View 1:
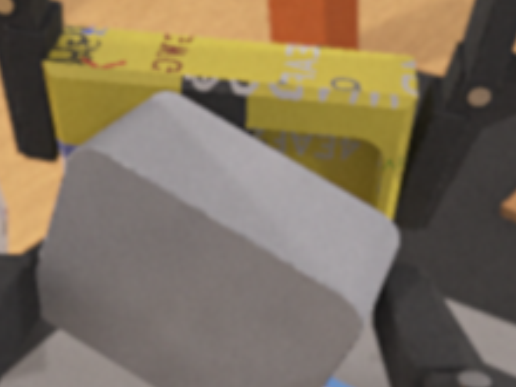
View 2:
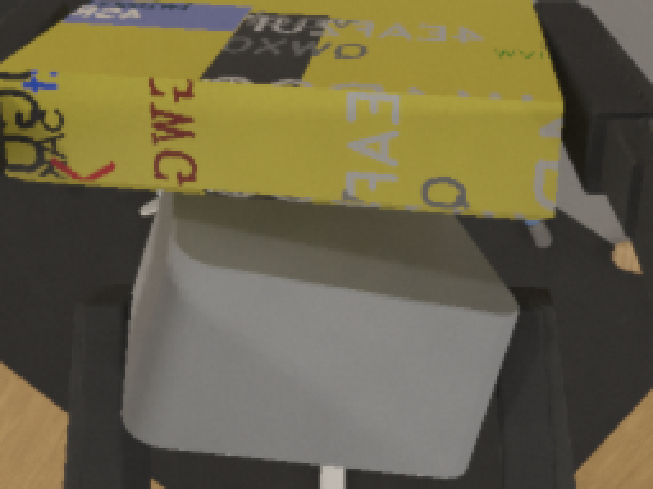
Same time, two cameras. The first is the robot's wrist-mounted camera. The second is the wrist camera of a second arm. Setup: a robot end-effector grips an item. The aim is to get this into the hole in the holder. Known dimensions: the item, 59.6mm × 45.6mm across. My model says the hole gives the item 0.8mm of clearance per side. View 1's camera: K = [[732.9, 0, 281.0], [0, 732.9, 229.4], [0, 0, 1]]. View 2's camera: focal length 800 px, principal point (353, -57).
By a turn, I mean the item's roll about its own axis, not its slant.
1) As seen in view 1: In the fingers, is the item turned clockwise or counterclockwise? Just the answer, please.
clockwise

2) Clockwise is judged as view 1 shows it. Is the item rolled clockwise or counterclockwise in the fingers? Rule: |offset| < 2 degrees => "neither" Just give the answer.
clockwise

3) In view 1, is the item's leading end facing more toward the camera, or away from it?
away
